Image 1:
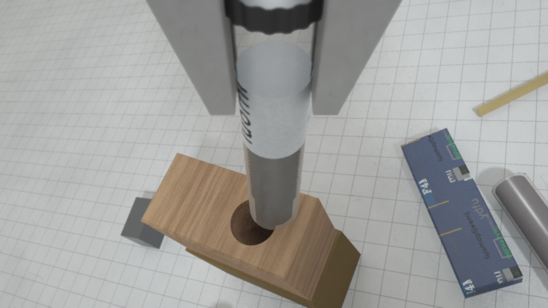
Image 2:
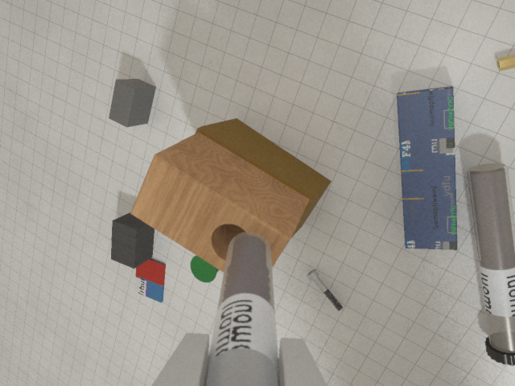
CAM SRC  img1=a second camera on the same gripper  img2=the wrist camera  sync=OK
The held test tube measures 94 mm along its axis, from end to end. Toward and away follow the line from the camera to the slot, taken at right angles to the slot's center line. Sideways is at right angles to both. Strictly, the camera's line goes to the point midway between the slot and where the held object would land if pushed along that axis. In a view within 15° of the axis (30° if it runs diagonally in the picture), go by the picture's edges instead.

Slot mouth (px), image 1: (253, 221)
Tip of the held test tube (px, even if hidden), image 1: (273, 208)
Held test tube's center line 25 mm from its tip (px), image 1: (273, 172)
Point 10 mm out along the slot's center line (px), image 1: (244, 212)
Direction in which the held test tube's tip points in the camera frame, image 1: [0.00, 0.53, 0.85]
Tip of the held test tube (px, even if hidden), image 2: (249, 250)
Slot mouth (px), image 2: (231, 243)
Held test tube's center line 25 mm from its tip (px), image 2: (247, 282)
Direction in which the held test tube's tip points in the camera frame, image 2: [0.01, -0.27, 0.96]
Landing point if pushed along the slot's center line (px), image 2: (253, 243)
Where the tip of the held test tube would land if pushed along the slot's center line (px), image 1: (278, 214)
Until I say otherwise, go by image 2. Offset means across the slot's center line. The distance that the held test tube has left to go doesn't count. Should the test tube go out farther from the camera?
Yes
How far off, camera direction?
6.1 mm too close to the camera.
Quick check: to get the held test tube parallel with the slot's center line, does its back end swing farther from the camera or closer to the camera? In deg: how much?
12° farther
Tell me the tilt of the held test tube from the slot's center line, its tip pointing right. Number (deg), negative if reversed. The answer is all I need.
-11
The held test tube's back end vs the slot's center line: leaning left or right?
Right
